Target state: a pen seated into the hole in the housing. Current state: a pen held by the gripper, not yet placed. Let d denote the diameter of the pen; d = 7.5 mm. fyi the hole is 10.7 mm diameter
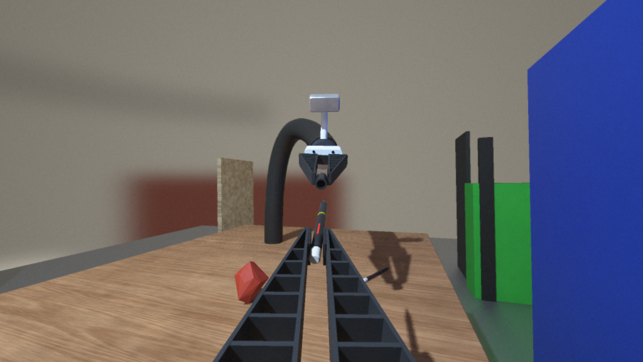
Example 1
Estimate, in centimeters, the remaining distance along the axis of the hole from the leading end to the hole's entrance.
Hard to tell at this size: roughly 3.50 to 6.60 cm. A closer look would settle it.
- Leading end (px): (324, 199)
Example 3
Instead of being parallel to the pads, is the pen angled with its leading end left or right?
Right
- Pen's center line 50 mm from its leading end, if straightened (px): (324, 220)
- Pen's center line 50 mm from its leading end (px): (321, 220)
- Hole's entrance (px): (321, 184)
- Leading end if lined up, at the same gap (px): (319, 198)
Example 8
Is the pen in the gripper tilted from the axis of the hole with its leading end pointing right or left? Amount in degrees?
Right, 3 degrees
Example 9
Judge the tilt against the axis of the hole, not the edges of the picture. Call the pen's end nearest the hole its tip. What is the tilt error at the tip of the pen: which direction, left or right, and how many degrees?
Right, 3°
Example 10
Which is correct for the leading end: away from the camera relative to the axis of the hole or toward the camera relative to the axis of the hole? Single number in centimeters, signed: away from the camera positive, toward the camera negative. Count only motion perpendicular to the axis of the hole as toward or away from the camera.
0.08
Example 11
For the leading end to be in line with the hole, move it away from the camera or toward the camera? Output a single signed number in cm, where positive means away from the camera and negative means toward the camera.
-0.08
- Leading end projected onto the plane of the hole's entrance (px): (325, 185)
